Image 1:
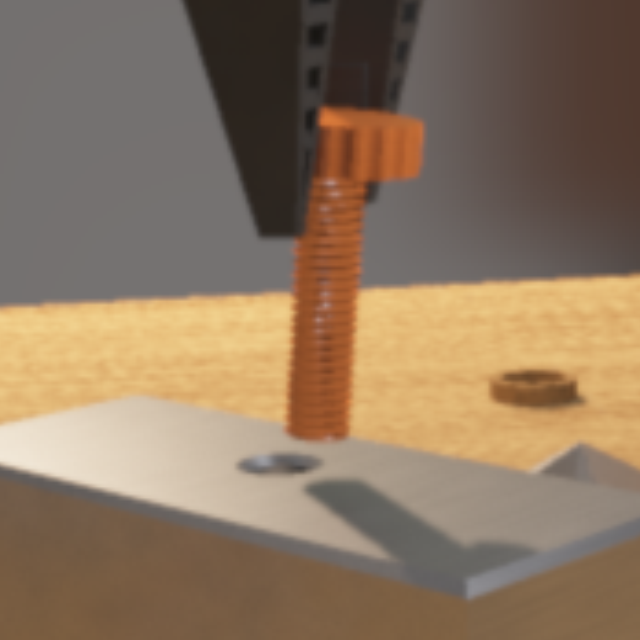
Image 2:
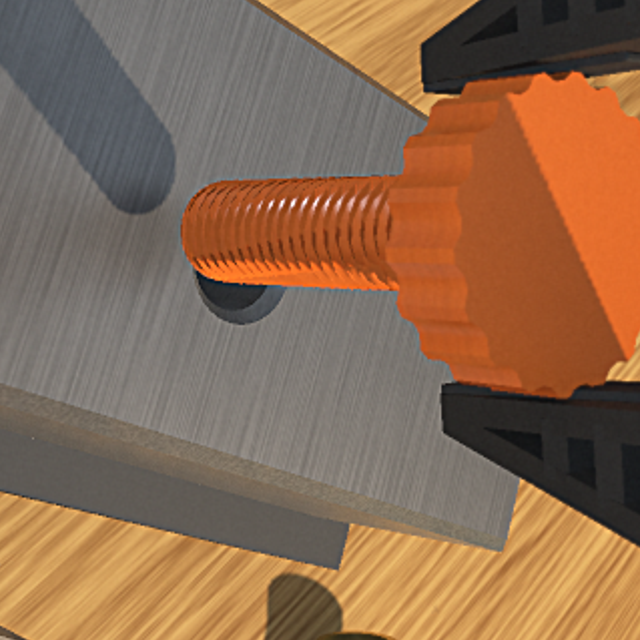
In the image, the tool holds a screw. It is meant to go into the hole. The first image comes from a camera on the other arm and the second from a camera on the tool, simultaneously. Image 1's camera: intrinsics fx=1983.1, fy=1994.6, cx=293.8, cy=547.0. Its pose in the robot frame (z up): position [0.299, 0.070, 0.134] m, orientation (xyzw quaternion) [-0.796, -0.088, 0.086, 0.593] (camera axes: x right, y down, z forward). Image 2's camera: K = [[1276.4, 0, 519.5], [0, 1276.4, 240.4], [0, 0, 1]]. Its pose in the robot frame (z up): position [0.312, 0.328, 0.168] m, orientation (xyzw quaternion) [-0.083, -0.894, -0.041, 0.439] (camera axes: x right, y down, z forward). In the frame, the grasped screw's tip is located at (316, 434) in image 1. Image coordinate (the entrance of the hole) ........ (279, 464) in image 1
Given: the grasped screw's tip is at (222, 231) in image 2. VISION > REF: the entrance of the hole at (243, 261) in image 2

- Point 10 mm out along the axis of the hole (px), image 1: (277, 397)
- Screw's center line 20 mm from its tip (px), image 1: (325, 296)
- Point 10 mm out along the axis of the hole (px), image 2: (309, 262)
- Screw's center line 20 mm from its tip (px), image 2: (353, 232)
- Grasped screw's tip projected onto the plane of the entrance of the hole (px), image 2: (184, 231)
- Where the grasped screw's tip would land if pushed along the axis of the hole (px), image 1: (317, 473)
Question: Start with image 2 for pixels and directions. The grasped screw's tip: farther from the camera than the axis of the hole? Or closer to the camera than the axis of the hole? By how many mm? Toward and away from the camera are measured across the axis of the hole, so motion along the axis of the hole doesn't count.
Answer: 8 mm closer
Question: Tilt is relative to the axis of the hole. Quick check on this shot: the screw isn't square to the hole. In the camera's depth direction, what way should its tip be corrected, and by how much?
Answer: Toward the camera, 5°
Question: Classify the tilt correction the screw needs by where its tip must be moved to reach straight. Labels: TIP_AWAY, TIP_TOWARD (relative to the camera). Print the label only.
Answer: TIP_TOWARD
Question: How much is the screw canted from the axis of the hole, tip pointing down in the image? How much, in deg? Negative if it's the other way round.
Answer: -1
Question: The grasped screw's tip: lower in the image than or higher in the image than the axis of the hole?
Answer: Higher
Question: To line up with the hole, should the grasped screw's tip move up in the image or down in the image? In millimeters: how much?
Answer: 3 mm down
